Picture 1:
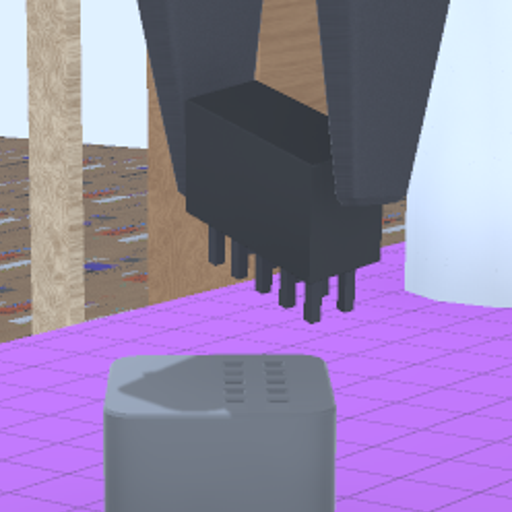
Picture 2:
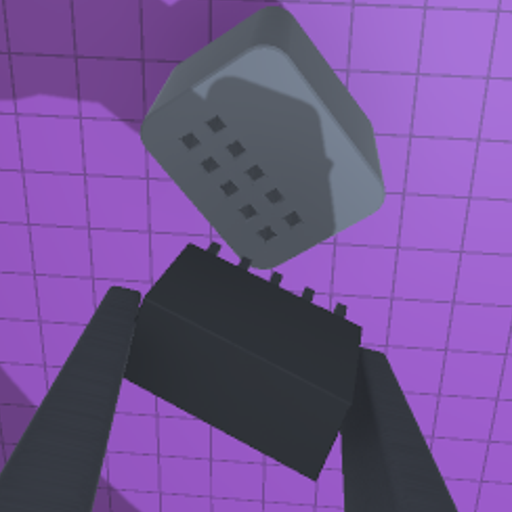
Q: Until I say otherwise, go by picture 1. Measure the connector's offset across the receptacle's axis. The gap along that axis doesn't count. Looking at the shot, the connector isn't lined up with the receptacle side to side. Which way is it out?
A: Right
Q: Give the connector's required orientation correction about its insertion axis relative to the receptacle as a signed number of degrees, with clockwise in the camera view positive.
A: 34.8°
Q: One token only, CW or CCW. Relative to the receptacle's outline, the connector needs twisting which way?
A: CW
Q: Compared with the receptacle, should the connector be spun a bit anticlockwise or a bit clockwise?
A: clockwise
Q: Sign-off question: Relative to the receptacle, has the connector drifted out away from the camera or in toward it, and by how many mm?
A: Out away from the camera, 21.3 mm
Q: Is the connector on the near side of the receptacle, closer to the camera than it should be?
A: No
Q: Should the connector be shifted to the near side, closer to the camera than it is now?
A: Yes
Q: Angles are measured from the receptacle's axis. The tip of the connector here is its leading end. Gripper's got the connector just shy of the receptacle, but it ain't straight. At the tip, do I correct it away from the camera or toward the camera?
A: Toward
